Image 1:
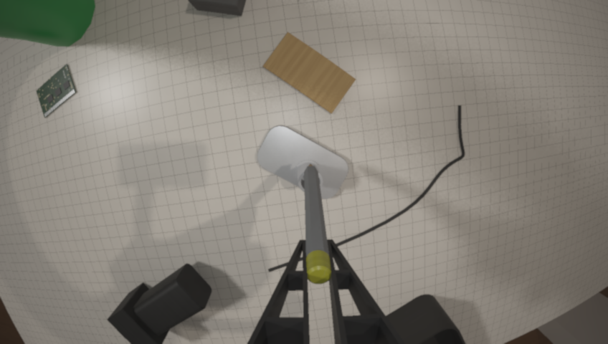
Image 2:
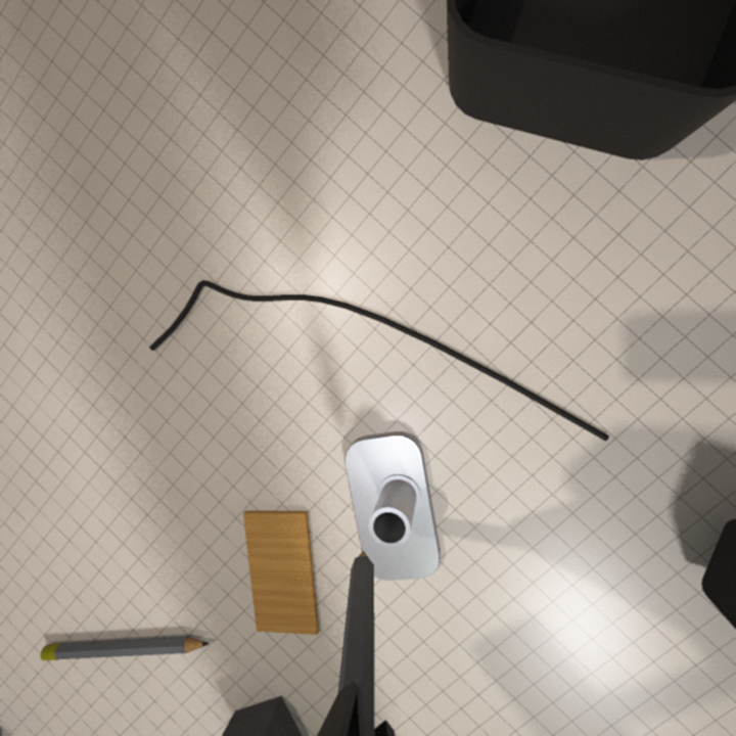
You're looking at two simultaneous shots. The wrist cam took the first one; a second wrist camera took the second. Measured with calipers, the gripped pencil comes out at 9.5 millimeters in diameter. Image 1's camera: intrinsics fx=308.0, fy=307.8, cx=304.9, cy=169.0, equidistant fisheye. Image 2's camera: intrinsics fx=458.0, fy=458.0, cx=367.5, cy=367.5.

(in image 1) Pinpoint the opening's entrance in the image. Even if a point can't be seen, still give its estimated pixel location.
[310, 181]

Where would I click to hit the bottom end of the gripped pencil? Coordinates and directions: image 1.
[310, 164]

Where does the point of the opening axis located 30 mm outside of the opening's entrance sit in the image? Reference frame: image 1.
[313, 192]

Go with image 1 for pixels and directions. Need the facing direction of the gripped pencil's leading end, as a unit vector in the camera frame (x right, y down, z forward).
[-0.01, -0.37, 0.93]

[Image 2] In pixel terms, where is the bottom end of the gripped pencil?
[363, 552]

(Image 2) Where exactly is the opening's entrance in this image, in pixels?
[389, 527]

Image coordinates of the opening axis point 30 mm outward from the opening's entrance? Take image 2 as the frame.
[378, 564]

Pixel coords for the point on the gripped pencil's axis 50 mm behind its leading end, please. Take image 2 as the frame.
[359, 618]

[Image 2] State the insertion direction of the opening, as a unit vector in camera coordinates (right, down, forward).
[0.19, -0.12, 0.97]

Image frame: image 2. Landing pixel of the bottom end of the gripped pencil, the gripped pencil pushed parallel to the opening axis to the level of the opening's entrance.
[365, 545]

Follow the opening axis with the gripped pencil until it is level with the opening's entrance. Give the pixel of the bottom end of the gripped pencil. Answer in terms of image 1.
[309, 163]

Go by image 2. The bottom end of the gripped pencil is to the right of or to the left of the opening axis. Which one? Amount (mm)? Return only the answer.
Left, 7 mm

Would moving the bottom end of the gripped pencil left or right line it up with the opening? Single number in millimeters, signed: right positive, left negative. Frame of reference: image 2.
7

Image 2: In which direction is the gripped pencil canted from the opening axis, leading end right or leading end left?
Left

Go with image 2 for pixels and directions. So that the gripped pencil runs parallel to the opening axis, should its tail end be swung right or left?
Left

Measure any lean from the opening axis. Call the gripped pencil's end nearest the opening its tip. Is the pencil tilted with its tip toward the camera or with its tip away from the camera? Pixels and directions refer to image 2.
It's tilted 9° with its tip away from the camera.

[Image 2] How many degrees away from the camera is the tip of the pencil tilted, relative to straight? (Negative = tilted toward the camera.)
9°

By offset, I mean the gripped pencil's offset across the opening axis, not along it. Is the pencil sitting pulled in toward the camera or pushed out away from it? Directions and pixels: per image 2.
Pushed out away from the camera, 12 mm.
